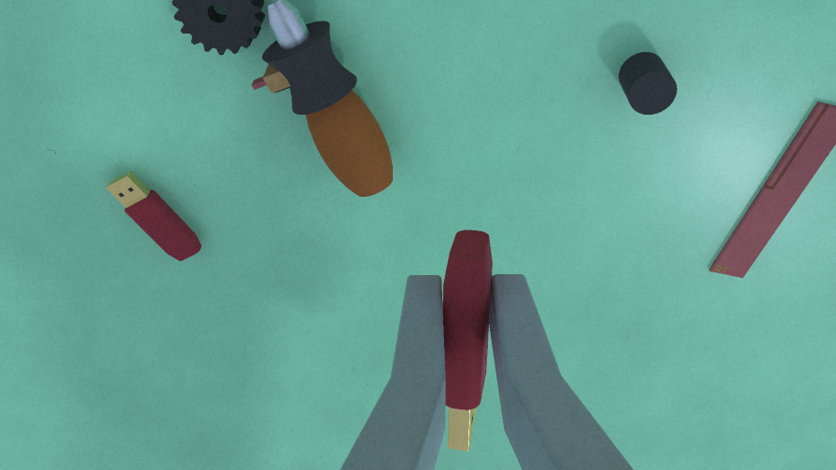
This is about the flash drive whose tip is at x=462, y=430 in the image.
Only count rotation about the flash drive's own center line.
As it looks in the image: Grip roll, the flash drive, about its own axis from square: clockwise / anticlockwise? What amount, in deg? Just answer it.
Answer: 11° clockwise
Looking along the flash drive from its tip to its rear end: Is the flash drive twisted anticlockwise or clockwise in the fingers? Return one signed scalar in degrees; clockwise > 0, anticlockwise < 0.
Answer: -11
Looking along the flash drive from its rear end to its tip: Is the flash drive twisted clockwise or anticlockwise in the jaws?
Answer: clockwise
